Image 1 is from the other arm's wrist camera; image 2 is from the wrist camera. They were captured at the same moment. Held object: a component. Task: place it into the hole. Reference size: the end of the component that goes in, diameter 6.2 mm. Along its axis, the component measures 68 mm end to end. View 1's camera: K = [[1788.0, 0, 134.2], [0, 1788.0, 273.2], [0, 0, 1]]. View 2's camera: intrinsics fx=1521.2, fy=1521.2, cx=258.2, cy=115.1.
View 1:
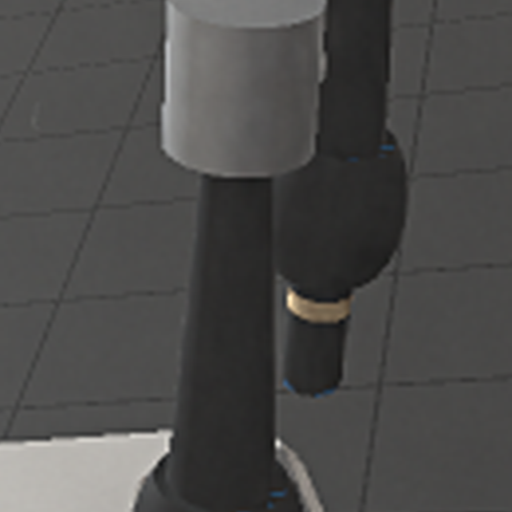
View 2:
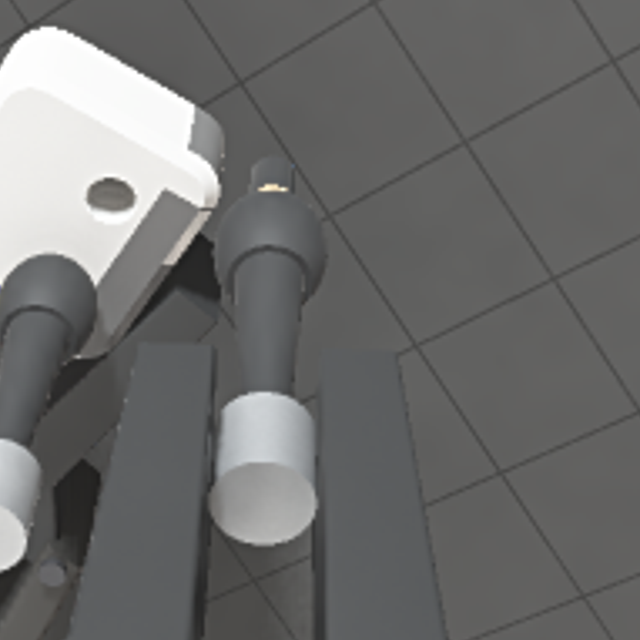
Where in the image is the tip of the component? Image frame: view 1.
(310, 382)

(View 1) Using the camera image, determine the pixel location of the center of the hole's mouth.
(176, 492)

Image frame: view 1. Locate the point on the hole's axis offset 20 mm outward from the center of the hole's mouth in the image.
(184, 306)

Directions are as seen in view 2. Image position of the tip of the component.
(273, 172)

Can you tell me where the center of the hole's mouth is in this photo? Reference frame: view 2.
(111, 200)

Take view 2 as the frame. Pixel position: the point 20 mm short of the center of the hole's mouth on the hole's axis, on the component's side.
(92, 274)

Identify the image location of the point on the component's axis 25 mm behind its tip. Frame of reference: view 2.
(270, 269)

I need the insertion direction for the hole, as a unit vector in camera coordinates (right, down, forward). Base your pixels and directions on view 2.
[0.04, -0.44, 0.90]

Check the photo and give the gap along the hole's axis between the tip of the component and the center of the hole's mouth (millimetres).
0.2

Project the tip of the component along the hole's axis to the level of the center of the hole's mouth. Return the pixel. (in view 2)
(273, 172)

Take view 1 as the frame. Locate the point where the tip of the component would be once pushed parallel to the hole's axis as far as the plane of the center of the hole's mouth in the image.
(310, 384)

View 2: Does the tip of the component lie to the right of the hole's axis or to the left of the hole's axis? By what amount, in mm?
22.3 mm right

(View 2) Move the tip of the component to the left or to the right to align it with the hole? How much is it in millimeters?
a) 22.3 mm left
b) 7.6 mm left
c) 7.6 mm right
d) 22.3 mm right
a

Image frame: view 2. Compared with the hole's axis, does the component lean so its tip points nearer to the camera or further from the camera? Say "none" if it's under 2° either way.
none

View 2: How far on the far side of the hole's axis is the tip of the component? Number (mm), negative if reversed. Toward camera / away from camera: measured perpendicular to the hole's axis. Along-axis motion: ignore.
-8.8

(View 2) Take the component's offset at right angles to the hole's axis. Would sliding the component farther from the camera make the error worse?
No

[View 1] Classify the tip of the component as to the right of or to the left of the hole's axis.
right

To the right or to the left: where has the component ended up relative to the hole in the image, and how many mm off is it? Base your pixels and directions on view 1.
To the right, 12.3 mm

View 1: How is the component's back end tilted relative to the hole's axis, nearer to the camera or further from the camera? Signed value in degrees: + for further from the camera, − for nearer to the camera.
0
